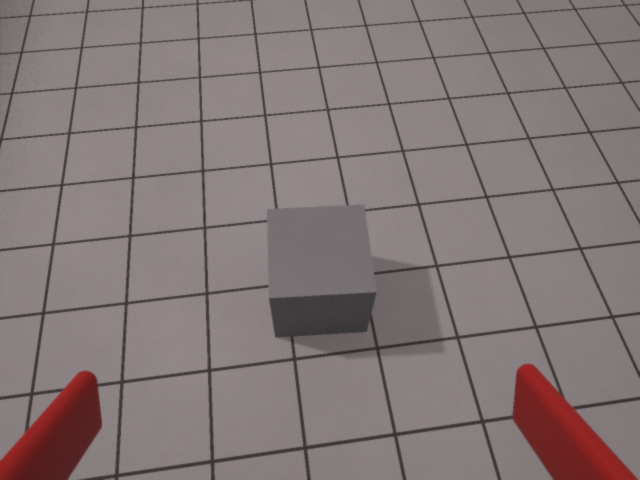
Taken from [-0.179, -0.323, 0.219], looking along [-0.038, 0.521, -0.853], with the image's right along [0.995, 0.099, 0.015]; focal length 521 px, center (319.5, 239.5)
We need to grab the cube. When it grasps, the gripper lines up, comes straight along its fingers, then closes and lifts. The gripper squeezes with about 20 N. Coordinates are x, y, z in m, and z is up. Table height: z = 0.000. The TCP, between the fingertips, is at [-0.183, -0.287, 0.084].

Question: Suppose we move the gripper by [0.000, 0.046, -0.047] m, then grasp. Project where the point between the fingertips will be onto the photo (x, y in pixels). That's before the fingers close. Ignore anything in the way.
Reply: [321, 306]

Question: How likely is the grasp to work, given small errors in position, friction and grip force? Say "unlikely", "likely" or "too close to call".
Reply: unlikely

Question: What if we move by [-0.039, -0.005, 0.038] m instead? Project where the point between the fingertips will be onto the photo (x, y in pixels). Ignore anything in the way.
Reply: [105, 349]

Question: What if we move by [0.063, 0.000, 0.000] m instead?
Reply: [559, 421]
